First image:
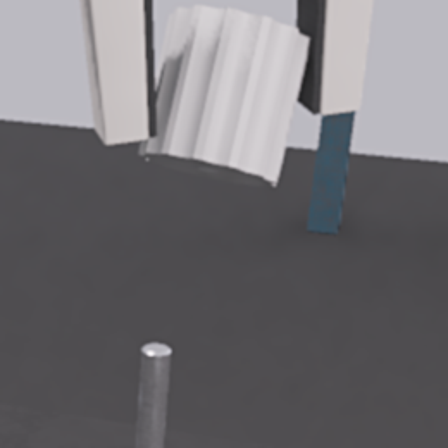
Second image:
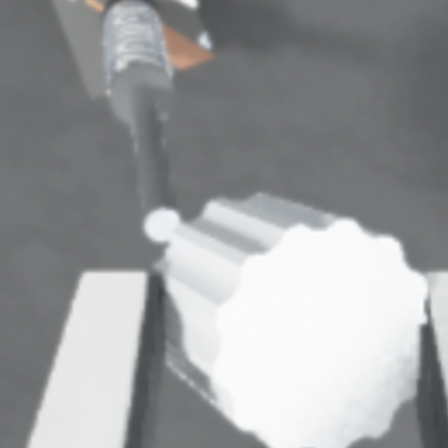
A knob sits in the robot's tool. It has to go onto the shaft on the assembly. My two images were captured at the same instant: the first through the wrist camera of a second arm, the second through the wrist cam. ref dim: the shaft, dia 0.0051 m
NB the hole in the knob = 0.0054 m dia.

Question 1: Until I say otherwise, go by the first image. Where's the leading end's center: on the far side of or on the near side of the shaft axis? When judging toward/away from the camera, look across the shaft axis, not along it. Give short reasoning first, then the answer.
The first image: leading end at [207, 169], shaft at [156, 348]
The second image: leading end at [245, 294], shaft at [162, 226]
Let g be the gap along the axis, d the offset away from the first image's camera, and s the offset to the right in the first image
s ≈ 6.3 mm
In the first image it looks 30.9 mm out along the axis: 0.93 g + 0.36 d - 0.01 s = 30.9
In the second image it looks 9.4 mm out along the axis: 0.41 g - 0.84 d + 0.36 s = 9.4
Solving: g = 30.8 mm, d = 6.5 mm
Answer: far side
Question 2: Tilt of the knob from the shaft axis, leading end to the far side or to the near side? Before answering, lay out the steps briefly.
If it were straight, the knob would be seen about 79° from end-on
It's seen about 97° from end-on
Its back end leans 97 - 79 = 18° to the far side, so its leading end points to the near side
Answer: near side
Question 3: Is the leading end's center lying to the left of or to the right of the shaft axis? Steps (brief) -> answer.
Leading end at [207, 169], shaft at [156, 348]
Gap along the axis ≈ 30.7 mm
Pushed straight on, it lands at [192, 338]
Its miss has a component of 35.3 px right
Scale that way ≈ 5.57 px/mm
Offset = 35.3 / 5.57 = 6.3 mm
Answer: right
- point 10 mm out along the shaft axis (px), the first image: [160, 294]
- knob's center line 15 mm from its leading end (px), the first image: [227, 81]
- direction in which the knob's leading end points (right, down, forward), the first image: [-0.22, 0.97, 0.12]
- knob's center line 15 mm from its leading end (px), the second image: [294, 321]
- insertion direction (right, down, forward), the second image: [-0.14, -0.36, 0.92]
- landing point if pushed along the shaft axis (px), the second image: [218, 195]
